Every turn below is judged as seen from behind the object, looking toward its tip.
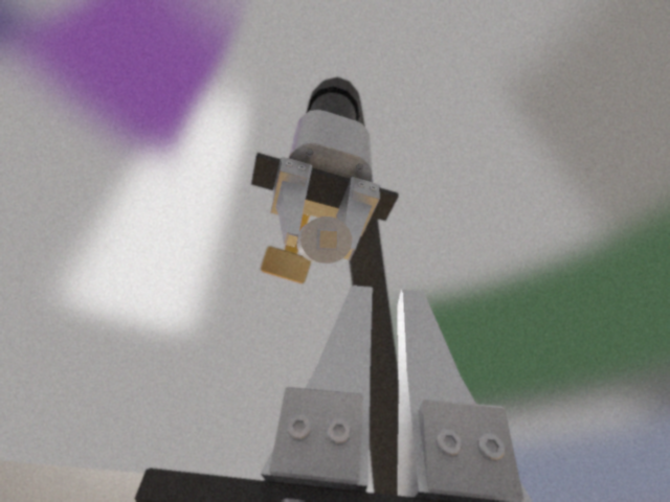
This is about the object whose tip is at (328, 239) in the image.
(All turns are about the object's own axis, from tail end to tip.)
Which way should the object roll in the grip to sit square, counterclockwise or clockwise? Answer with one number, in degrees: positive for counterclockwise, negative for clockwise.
+12
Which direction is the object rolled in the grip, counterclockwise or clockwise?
clockwise
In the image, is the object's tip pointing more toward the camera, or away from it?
toward
